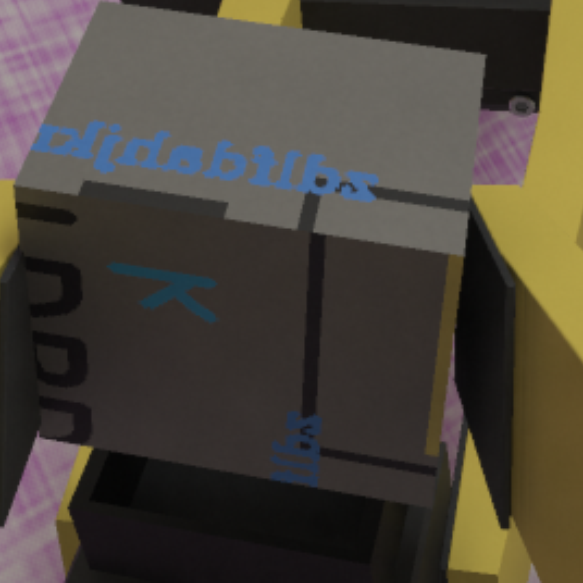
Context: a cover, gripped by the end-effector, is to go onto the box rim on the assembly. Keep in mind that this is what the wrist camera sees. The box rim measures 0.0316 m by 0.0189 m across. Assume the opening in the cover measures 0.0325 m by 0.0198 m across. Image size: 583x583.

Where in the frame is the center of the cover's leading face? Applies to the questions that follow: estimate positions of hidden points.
[258, 365]
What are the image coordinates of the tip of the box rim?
[242, 449]
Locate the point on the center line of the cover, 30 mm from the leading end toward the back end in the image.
[263, 141]
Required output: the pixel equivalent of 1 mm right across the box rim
9.8
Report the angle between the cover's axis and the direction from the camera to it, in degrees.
37°
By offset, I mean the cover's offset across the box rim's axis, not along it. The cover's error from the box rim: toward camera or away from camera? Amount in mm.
Toward camera, 2 mm.
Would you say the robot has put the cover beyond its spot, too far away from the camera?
No
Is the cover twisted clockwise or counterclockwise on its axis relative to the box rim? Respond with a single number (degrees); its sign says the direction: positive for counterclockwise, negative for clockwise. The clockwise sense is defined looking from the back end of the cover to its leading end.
5
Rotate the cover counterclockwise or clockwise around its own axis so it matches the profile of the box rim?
Clockwise
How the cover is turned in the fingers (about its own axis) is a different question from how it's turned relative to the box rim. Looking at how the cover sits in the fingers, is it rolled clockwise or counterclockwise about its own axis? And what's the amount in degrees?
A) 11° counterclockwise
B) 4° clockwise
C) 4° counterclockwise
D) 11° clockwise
D
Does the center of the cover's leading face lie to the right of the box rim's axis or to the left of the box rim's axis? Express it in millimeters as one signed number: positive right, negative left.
3
